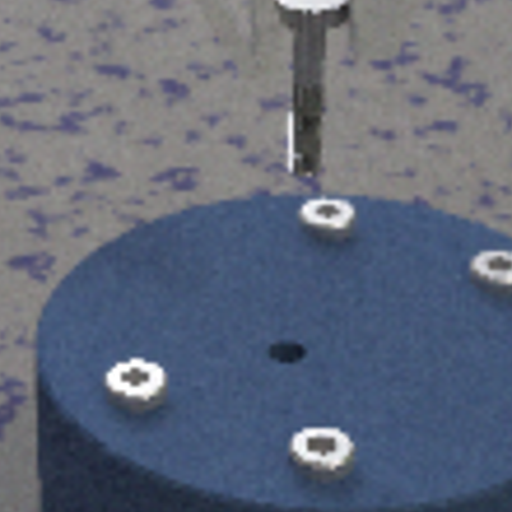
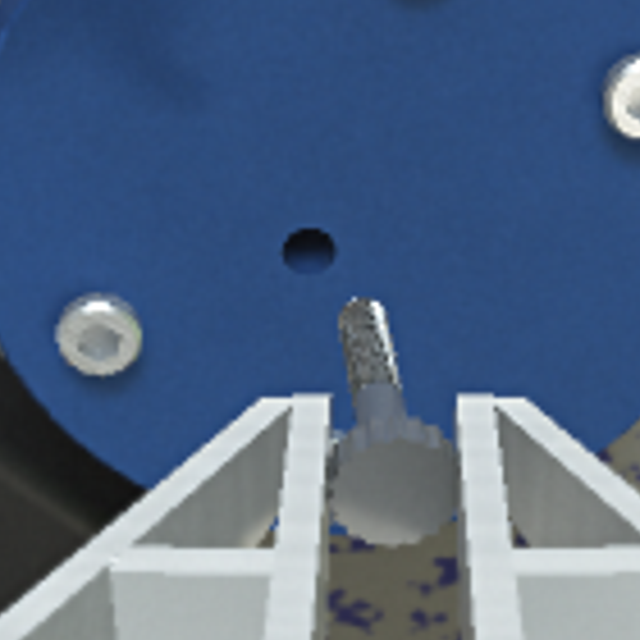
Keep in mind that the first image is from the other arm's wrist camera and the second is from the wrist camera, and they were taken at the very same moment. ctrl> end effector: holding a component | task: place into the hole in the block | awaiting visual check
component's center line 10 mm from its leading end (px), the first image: (308, 77)
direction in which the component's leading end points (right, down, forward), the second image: [-0.11, -0.37, 0.92]
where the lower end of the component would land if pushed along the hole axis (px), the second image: (337, 191)
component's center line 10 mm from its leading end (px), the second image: (378, 405)
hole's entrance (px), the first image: (286, 351)
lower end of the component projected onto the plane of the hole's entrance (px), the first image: (301, 324)
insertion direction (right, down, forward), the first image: [0.01, 0.89, 0.46]
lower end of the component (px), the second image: (361, 317)
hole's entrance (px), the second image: (309, 251)
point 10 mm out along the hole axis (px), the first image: (289, 264)
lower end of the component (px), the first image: (305, 170)
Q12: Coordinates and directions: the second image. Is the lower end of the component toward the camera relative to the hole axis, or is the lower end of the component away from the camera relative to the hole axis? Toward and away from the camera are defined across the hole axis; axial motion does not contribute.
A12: toward
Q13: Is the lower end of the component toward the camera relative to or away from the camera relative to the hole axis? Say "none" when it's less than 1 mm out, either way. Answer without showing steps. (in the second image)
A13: toward
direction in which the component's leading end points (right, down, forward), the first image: [0.01, 0.89, 0.46]
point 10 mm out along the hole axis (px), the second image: (319, 322)
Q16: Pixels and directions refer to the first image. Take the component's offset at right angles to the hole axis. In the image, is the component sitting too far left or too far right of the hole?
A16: Right
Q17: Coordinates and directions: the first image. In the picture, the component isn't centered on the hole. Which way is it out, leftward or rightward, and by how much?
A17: Rightward, 1.3 mm
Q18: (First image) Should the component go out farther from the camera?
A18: No
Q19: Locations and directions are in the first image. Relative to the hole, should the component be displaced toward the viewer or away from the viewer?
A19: Toward the viewer
